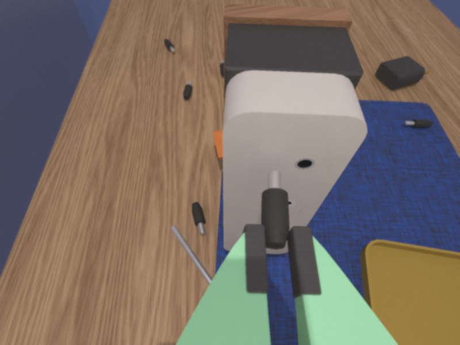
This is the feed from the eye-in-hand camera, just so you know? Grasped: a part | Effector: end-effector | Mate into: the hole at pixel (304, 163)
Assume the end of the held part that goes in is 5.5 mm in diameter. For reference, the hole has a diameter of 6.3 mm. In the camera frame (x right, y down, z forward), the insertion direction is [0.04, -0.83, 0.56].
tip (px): (274, 172)
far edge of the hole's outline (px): (304, 168)
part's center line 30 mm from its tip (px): (275, 239)
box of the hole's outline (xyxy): [297, 159, 312, 168]
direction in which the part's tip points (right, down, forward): [0.09, -0.81, 0.58]
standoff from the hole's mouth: 4.1 mm
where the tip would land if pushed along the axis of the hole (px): (274, 165)
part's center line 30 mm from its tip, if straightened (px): (278, 241)
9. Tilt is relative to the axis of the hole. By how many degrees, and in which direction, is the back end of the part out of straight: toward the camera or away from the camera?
2°, toward the camera
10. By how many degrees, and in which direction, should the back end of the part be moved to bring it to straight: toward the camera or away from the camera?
2°, away from the camera
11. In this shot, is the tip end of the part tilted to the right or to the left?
It's tilted to the right.
